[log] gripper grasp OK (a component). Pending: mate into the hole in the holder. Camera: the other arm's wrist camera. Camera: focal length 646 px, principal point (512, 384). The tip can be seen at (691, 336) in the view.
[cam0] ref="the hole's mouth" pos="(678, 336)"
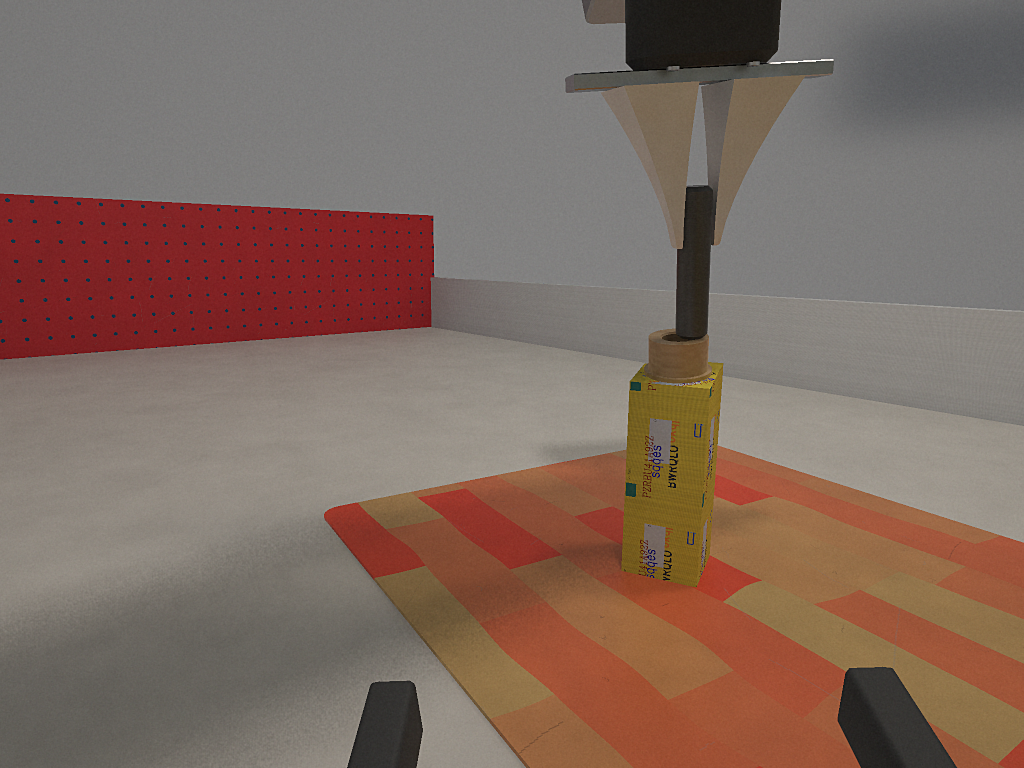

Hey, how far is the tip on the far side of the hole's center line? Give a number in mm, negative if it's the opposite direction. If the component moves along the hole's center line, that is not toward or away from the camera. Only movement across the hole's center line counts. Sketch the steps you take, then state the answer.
Tip at (691, 336), hole at (678, 336)
Gap along the axis ≈ 0.2 mm
Pushed straight in, it lands at (691, 336)
Its miss has a component of 0.3 px toward the camera
Scale that way ≈ 0.6 px/mm
Offset = 0.3 / 0.6 = 0.5 mm
Answer: -0.5

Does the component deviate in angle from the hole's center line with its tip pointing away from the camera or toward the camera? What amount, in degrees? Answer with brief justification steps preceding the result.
If it were straight, the component would be seen about 74° from end-on
It's seen about 74° from end-on
Its rear end leans 74 - 74 = 0°
Answer: 0°

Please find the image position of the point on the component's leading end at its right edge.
(703, 336)

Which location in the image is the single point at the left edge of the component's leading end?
(679, 336)

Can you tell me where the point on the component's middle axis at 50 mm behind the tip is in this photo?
(694, 229)

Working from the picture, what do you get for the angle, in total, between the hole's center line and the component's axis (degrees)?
0°
